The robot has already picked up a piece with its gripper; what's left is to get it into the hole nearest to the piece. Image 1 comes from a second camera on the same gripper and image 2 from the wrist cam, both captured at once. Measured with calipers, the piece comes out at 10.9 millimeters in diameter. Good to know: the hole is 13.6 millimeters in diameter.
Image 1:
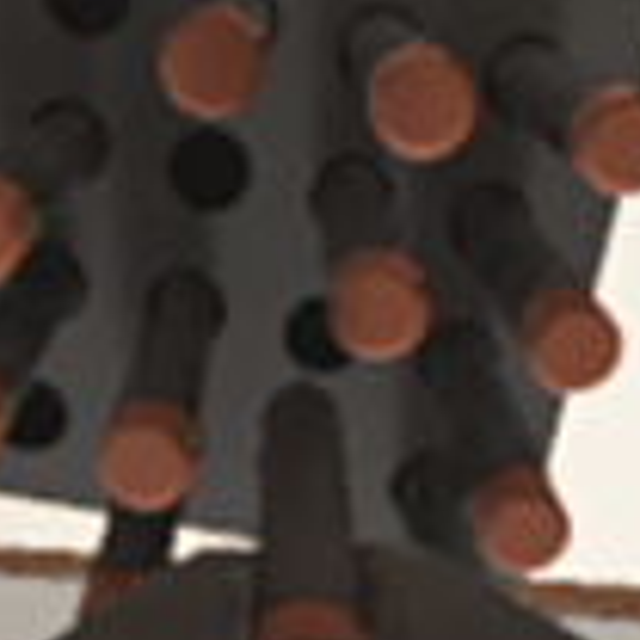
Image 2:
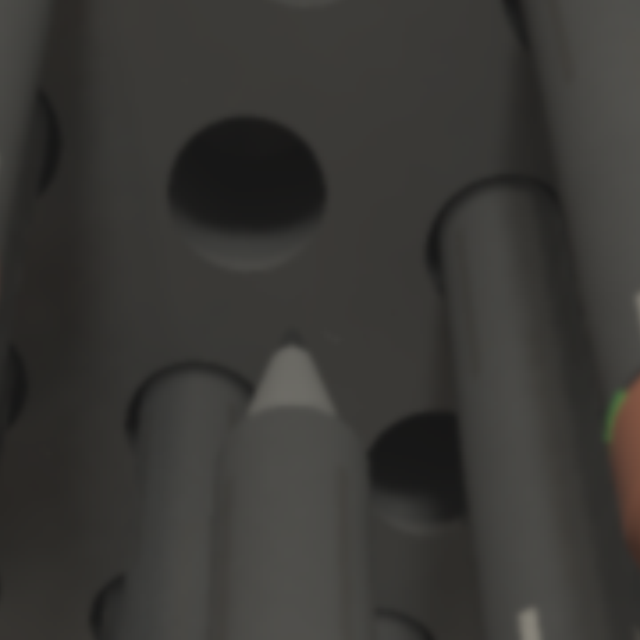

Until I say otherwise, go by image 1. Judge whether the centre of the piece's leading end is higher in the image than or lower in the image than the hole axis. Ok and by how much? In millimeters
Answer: Lower, 0.5 mm
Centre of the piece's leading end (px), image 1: [301, 379]
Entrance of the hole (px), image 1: [323, 335]
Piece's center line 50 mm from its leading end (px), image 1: [304, 500]
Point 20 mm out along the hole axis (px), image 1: [326, 368]
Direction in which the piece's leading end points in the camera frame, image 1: [0.01, -0.35, 0.94]
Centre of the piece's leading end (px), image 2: [291, 334]
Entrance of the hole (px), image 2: [247, 195]
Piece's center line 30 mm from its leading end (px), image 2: [291, 559]
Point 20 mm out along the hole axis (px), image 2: [243, 311]
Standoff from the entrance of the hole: 24.2 mm
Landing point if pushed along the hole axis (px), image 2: [291, 191]
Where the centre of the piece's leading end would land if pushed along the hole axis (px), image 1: [300, 337]
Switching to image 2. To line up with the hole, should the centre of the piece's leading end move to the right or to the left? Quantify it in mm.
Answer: Left, 3.8 mm
